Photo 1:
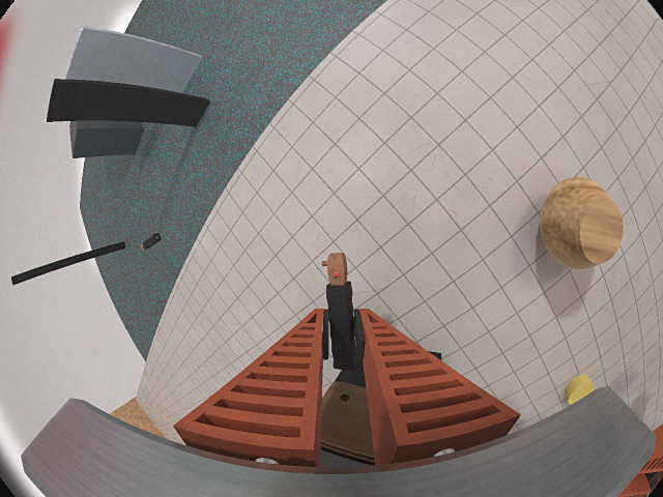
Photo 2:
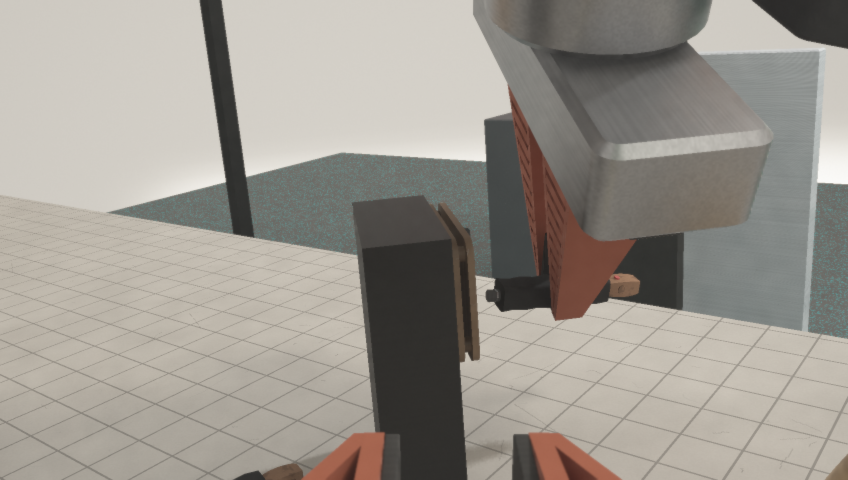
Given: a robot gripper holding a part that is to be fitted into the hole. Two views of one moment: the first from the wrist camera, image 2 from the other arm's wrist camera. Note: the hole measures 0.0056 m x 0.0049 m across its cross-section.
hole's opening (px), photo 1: (344, 397)
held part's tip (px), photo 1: (345, 371)
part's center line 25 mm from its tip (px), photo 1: (342, 330)
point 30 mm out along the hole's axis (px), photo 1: (346, 356)
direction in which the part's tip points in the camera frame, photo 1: [0.09, 0.99, 0.12]
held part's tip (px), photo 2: (487, 296)
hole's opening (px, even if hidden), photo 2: (452, 283)
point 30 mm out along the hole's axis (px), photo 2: (531, 274)
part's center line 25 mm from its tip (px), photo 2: (547, 291)
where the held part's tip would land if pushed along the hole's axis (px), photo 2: (452, 300)
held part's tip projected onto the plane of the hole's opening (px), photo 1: (344, 387)
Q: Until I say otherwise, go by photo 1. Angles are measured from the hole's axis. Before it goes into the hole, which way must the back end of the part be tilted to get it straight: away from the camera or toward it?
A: The back end must be tilted 7° toward the camera.
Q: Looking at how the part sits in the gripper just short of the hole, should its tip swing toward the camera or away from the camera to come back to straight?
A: Its tip should swing 7° away from the camera.
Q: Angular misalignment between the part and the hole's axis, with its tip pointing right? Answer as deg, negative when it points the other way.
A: 6
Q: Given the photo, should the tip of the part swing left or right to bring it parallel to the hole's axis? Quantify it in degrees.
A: 6° left
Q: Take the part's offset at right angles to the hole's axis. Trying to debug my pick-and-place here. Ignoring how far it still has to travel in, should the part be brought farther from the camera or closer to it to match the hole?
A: Closer
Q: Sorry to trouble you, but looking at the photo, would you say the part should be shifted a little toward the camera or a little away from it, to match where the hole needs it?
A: toward
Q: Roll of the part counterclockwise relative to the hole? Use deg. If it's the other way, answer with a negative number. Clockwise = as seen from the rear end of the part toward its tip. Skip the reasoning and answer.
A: 8
